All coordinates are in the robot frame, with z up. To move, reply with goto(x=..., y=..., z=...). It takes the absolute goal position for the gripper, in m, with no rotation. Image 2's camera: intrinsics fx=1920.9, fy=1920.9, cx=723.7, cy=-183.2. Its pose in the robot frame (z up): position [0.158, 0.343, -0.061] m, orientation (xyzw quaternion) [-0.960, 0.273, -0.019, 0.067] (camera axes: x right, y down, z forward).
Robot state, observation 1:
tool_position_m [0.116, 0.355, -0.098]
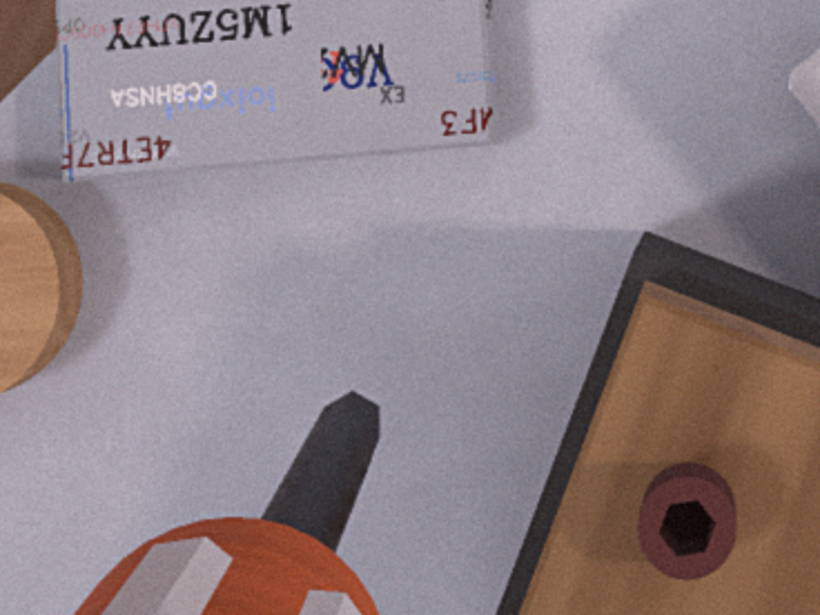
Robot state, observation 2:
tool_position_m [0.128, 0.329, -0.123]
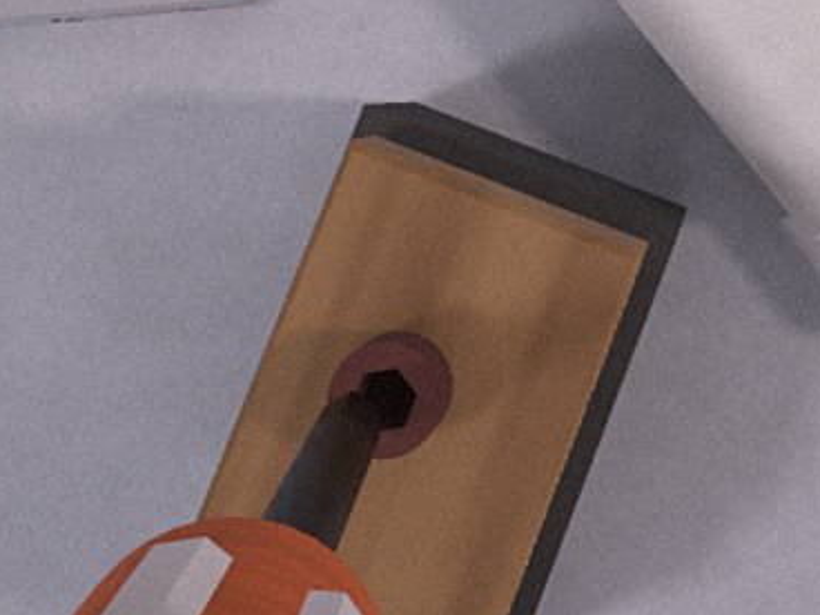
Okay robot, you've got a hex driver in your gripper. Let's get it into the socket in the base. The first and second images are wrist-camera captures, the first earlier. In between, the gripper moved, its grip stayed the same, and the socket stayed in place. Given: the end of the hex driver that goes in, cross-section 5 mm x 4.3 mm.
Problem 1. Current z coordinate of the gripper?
-0.123 m
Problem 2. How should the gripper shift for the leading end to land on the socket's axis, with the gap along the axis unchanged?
goto(x=0.130, y=0.329, z=-0.123)
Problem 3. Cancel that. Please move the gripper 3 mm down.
goto(x=0.128, y=0.329, z=-0.126)
